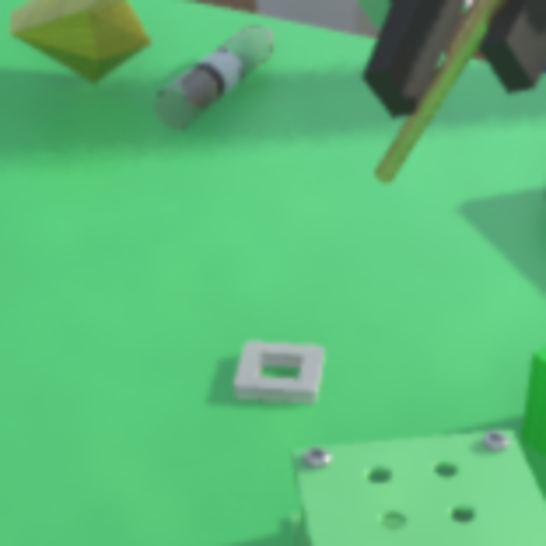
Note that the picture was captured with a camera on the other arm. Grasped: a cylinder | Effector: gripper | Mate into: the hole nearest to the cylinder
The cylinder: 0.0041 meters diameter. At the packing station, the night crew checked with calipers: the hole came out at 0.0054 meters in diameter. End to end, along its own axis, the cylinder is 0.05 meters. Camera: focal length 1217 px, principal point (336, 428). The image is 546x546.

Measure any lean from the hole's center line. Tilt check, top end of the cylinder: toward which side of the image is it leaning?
Right
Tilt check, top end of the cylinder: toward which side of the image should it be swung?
Left
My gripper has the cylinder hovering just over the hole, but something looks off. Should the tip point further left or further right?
Further right.
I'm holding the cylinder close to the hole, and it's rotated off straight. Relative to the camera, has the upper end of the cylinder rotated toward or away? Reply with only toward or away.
toward
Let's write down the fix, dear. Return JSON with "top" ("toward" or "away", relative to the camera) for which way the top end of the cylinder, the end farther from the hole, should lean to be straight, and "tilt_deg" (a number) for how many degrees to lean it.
{"top": "away", "tilt_deg": 13.8}
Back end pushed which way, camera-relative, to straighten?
Away from the camera.
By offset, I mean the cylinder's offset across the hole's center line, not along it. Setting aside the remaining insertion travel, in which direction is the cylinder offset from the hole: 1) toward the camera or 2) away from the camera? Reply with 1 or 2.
2
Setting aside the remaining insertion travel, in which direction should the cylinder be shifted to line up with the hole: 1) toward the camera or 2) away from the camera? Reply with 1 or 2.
1
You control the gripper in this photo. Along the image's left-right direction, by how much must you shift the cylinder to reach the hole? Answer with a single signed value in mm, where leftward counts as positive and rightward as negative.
-2.0 mm
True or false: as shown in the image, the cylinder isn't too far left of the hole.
False
